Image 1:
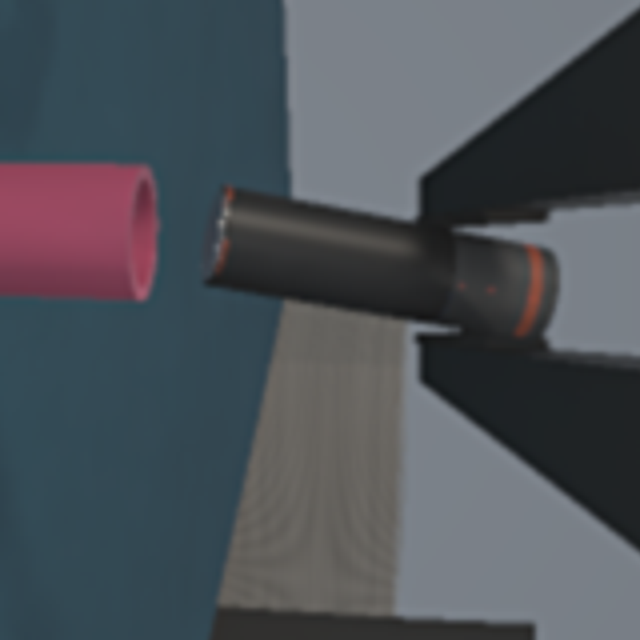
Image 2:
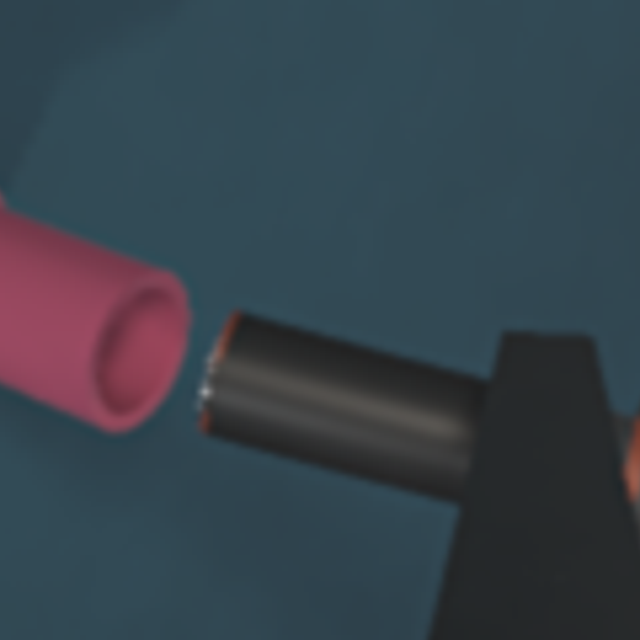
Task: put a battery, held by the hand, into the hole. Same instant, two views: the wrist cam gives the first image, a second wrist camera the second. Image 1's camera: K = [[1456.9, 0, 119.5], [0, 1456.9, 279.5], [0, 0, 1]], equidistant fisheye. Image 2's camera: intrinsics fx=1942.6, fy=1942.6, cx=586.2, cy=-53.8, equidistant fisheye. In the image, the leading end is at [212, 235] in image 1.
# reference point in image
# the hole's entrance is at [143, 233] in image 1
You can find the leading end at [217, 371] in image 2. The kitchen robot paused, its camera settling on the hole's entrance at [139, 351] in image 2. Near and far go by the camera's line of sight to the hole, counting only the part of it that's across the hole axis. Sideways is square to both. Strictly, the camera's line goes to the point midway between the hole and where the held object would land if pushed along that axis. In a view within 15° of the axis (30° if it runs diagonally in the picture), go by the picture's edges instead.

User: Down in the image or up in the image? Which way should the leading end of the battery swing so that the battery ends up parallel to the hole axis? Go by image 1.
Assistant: down
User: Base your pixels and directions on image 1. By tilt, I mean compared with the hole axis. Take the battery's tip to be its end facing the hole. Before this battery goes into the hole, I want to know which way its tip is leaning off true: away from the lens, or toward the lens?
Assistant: Toward the lens
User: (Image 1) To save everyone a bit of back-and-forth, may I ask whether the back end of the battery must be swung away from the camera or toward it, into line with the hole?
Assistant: Toward
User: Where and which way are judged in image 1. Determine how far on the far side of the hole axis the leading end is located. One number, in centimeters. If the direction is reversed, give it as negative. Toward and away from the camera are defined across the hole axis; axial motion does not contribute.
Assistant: 0.2
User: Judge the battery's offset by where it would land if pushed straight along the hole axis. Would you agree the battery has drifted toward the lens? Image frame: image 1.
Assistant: No
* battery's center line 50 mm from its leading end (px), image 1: [540, 295]
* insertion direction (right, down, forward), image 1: [-0.98, -0.03, 0.22]
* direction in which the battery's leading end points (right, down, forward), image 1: [-0.98, -0.17, -0.12]
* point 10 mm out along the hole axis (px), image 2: [212, 381]
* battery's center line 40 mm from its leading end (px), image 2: [572, 468]
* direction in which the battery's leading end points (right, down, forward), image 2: [-0.97, -0.25, 0.02]
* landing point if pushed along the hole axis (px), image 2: [149, 344]
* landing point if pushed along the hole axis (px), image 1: [146, 233]
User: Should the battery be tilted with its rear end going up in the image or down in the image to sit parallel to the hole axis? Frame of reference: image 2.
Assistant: down
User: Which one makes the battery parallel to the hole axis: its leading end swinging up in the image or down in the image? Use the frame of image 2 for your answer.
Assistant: up
